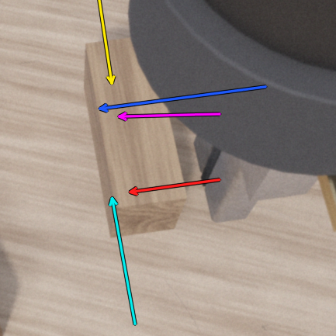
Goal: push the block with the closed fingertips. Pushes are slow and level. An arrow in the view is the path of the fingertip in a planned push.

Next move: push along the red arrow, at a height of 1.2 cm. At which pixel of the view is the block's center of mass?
(130, 137)

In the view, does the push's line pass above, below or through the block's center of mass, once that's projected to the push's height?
Below it

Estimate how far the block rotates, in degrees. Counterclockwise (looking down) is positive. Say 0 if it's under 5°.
-30
